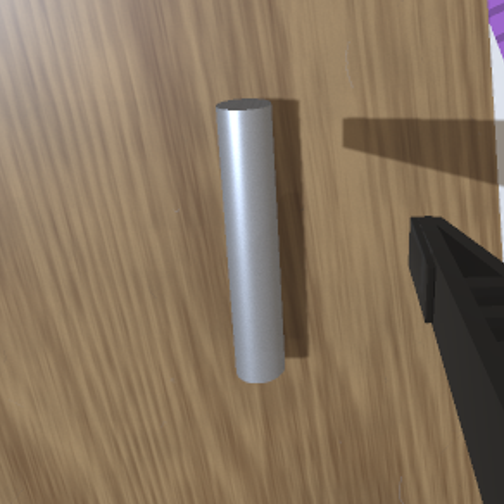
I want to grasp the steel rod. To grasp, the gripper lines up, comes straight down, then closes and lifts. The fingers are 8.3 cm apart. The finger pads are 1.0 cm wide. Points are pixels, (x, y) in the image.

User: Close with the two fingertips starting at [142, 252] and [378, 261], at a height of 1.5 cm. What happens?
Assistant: It slips out of the fingers as they lift.
